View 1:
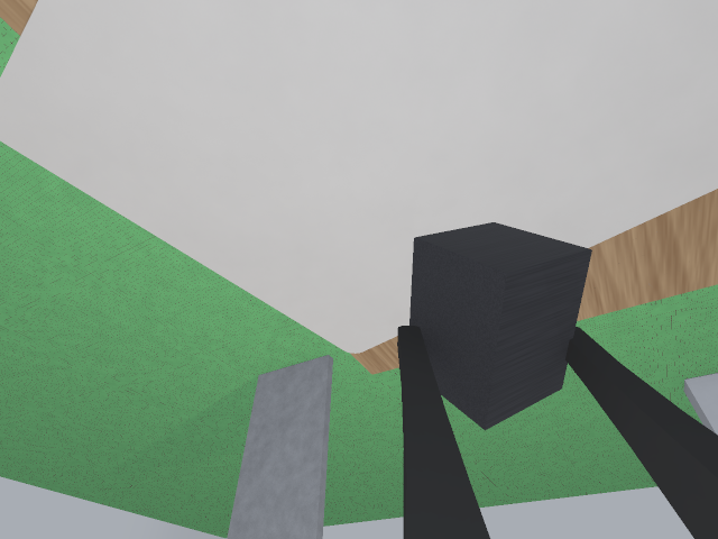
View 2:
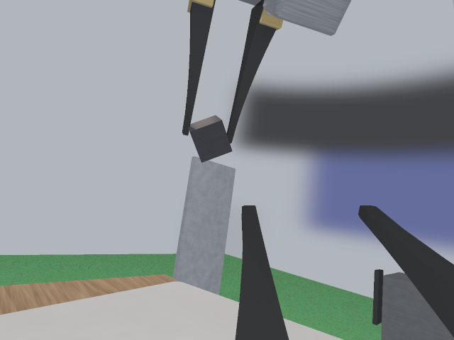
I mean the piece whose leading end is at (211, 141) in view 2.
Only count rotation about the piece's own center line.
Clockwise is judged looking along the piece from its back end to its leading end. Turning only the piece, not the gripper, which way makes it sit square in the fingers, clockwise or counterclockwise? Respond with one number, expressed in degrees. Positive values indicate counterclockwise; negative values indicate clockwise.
32
